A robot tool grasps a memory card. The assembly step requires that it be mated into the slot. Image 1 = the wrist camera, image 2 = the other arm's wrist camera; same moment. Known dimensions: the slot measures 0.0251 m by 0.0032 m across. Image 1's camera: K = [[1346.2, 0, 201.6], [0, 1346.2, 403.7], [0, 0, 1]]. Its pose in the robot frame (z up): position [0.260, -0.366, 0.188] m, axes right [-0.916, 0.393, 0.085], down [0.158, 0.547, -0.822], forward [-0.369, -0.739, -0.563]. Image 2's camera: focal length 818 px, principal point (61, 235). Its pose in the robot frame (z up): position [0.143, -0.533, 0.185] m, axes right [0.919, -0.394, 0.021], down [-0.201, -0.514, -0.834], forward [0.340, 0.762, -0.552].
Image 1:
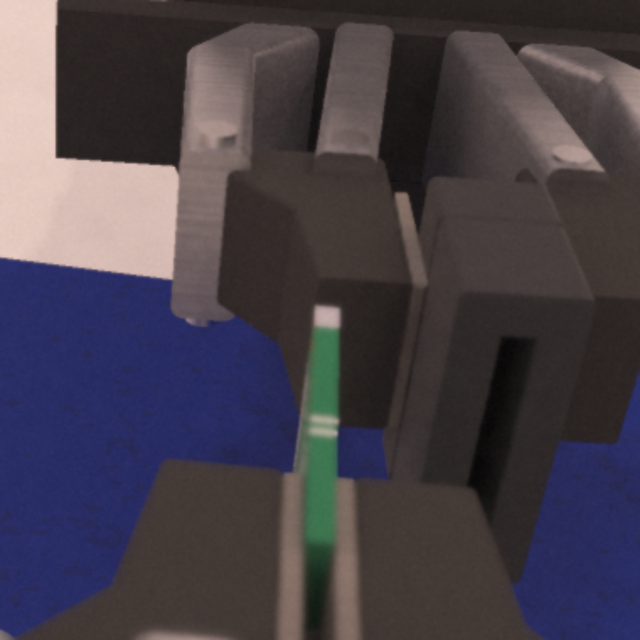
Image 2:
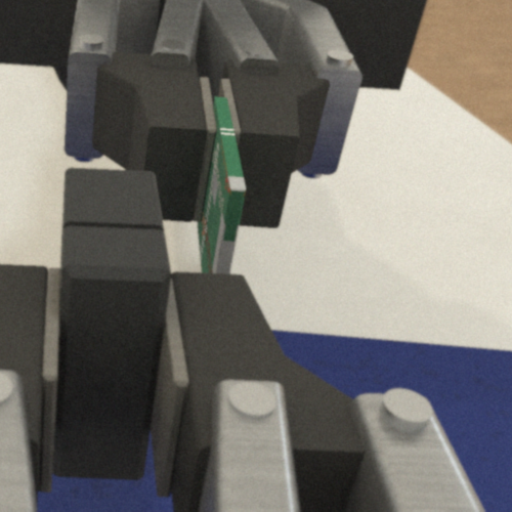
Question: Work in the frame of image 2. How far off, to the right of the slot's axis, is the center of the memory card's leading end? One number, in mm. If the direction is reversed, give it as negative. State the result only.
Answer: 17.7

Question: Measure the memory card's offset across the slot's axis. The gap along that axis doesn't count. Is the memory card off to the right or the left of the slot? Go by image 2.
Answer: It's off to the right.

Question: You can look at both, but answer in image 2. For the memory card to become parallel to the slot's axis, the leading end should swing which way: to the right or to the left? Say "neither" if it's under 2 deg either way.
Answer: Right

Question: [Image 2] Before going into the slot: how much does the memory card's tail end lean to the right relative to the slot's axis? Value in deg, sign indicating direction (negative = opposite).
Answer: 4
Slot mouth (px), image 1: (492, 449)
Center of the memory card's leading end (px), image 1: (312, 415)
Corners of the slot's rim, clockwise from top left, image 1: (501, 337), (536, 340), (484, 549), (452, 547)
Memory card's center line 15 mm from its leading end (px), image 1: (307, 517)
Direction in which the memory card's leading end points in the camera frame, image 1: [0.09, -0.57, 0.82]
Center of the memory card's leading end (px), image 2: (225, 262)
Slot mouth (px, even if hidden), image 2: (102, 273)
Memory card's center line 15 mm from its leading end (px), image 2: (217, 209)
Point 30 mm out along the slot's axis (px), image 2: (98, 175)
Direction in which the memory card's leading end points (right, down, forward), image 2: [-0.09, 0.54, -0.84]
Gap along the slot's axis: 0.3 mm
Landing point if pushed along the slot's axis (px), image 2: (225, 263)
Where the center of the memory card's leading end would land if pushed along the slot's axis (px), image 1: (311, 414)

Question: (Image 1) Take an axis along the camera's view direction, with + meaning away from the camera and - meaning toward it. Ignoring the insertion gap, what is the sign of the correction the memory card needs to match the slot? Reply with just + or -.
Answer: +

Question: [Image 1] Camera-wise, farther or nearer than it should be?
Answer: Nearer
